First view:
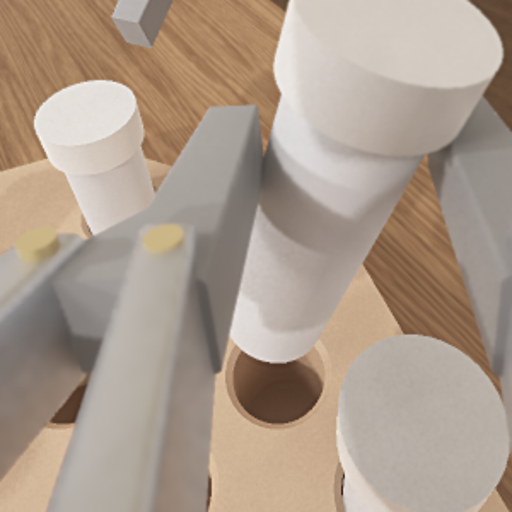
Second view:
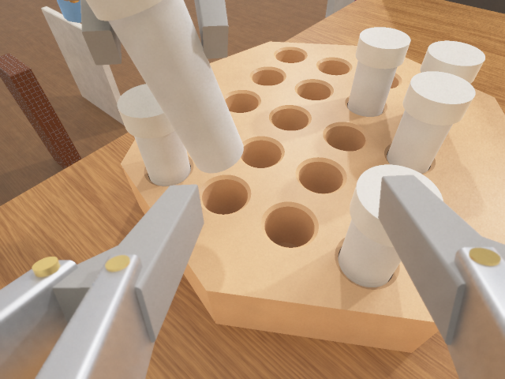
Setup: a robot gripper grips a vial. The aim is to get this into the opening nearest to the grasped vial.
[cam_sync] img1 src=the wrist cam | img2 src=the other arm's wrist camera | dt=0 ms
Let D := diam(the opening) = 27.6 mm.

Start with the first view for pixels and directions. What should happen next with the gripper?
Tilt the vial's top 14° to the left and 3° away from the viewer, pivoting on its tip. Shift the vial 0.9 mm toward the viewer. Then guide it straight in.
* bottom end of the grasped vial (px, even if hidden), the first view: (272, 312)
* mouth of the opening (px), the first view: (278, 371)
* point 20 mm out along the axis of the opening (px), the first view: (275, 338)
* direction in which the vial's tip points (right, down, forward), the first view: [-0.22, 0.71, 0.67]
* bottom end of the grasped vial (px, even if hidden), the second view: (219, 154)
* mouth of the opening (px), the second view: (224, 194)
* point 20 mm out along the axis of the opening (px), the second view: (221, 170)
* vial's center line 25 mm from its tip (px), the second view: (200, 117)
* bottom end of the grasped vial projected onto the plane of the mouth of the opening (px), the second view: (224, 195)
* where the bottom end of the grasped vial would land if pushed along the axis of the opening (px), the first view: (278, 368)
